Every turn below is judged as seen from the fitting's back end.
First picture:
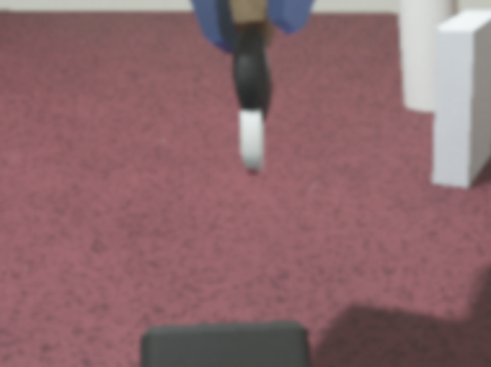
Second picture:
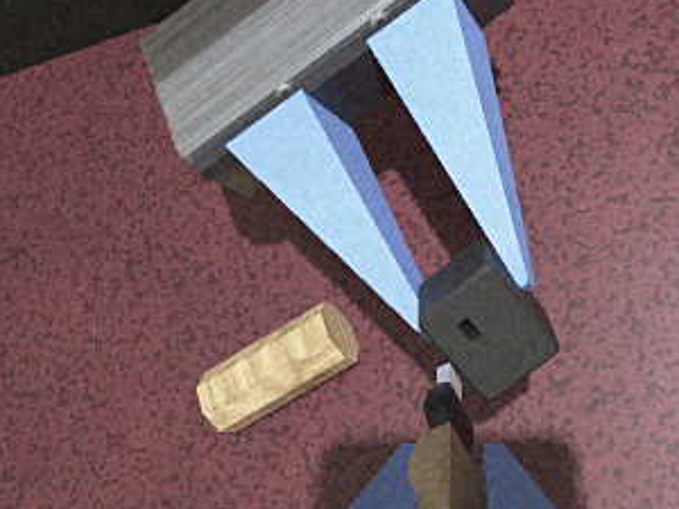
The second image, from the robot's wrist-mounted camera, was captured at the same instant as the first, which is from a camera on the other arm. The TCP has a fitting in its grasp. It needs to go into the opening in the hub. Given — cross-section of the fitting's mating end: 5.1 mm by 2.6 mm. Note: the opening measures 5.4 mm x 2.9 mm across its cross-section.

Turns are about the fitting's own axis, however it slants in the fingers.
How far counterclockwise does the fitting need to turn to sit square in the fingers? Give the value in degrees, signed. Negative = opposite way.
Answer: -26
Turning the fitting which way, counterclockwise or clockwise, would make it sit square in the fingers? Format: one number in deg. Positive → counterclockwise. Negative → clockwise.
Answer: -26
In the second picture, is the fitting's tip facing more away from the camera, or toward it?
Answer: away
